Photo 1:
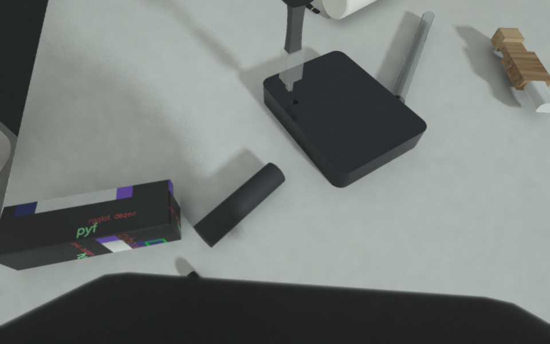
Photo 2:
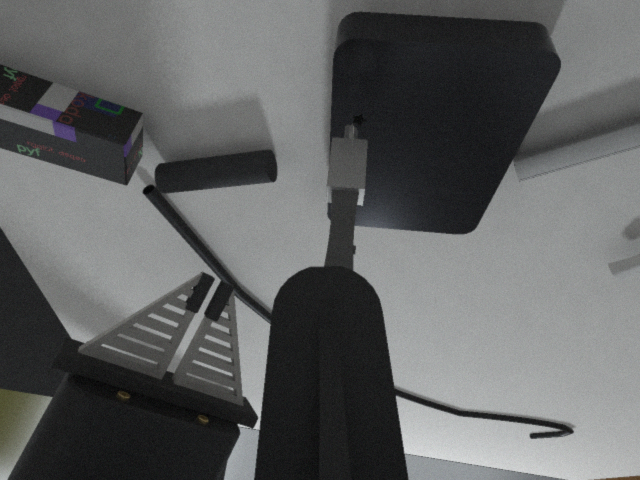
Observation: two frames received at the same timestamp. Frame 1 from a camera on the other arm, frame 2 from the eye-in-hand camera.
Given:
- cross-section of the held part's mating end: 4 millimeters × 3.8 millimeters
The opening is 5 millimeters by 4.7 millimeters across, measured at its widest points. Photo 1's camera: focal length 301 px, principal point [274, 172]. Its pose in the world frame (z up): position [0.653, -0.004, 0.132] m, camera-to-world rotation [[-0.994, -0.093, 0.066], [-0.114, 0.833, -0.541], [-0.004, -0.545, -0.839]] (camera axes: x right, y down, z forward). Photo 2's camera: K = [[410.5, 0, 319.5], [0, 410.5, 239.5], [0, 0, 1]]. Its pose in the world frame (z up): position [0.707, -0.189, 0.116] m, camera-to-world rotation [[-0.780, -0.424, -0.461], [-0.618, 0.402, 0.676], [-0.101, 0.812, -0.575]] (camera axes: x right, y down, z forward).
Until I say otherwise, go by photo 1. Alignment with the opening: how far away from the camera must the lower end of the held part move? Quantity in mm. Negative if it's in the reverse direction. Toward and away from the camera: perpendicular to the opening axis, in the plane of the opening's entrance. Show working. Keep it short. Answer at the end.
Photo 1: tip at [289, 90], opening at [295, 101]
Photo 2: tip at [351, 127], opening at [358, 120]
Let g be the gap along the axis, d the offset away from photo 1's camera, and s the offset to the right in photo 1
s ≈ -3.5 mm
In photo 1 it looks 5.9 mm out along the axis: 0.72 g + 0.69 d + 0.01 s = 5.9
In photo 2 it looks 2.0 mm out along the axis: 0.62 g - 0.63 d + 0.47 s = 2.0
Solving: g = 7.1 mm, d = 1.2 mm
So: -1.2

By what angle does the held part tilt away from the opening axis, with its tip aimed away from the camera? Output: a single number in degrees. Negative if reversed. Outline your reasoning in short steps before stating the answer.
Tip at [289, 90]
30 mm back along its center line: [293, 40]
If it were straight, that would be at [291, 38]
The difference has a component of 1.6 px nearer to the camera
At about 1.33 px/mm, that's 1.6 / 1.33 = 1.2 mm
Its tail end leans asin(1.2 / 30) = 2° that way, so its tip points further from the camera
So: 2

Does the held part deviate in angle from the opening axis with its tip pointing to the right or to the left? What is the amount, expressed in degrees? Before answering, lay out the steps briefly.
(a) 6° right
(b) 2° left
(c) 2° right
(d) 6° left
Tip at [289, 90]
30 mm back along its center line: [293, 40]
If it were straight, that would be at [291, 38]
The difference has a component of 1.9 px to the right
At about 2.22 px/mm, that's 1.9 / 2.22 = 0.9 mm
Its tail end leans asin(0.9 / 30) = 2° that way, so its tip points to the left
So: b
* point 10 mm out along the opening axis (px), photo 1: [296, 87]
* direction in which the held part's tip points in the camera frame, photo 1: [-0.02, 0.51, 0.86]
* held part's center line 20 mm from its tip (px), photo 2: [346, 179]
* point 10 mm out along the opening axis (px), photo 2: [357, 142]
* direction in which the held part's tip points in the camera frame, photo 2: [0.10, -0.84, 0.53]
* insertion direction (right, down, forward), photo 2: [0.10, -0.81, 0.58]
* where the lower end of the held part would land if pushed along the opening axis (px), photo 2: [352, 111]
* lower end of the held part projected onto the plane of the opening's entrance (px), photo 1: [288, 99]
